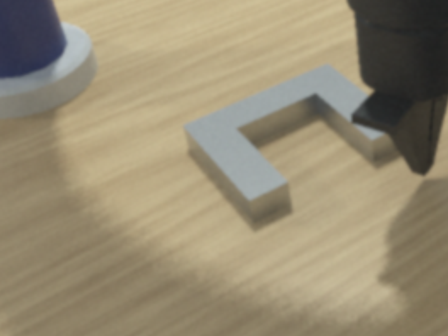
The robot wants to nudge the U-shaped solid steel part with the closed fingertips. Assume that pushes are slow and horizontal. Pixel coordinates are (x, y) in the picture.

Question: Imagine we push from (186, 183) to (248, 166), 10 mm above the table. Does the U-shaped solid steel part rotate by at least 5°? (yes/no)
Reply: yes
